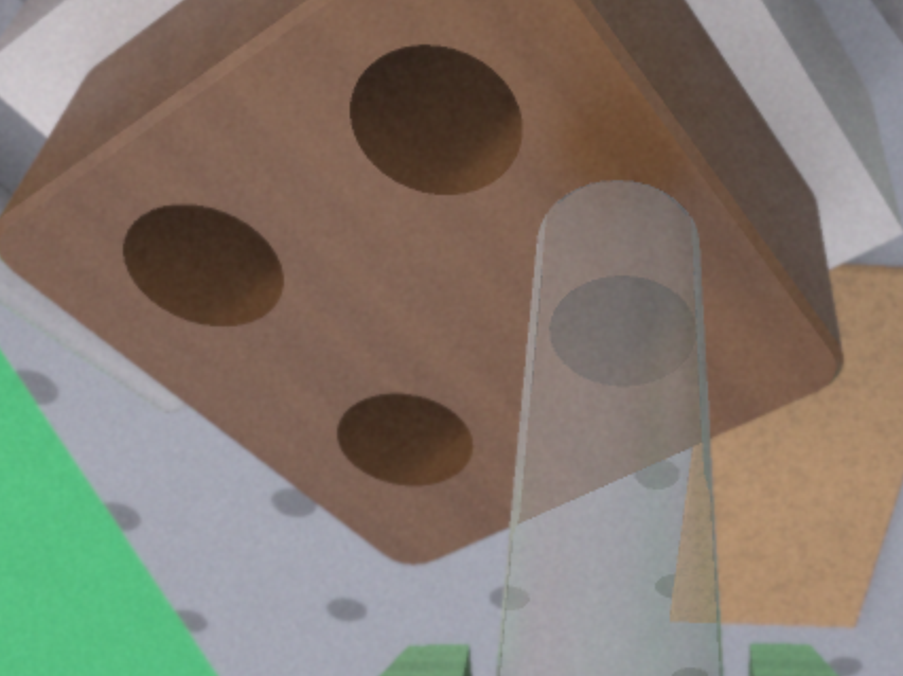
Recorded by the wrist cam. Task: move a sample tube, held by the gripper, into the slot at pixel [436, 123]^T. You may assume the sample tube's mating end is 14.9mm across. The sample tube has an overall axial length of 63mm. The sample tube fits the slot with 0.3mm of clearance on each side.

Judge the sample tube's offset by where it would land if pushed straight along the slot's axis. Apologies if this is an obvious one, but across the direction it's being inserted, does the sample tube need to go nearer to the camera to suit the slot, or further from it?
nearer
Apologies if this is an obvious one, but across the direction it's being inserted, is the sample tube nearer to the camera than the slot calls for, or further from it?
further
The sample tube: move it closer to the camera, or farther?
Closer
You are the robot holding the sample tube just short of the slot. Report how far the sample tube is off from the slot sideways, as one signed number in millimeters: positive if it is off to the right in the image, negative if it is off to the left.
+17.5 mm
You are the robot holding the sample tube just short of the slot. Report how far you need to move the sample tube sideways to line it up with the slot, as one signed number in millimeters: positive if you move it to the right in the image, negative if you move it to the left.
-17.5 mm
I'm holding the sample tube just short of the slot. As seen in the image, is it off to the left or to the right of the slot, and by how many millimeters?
To the right, 17.5 mm
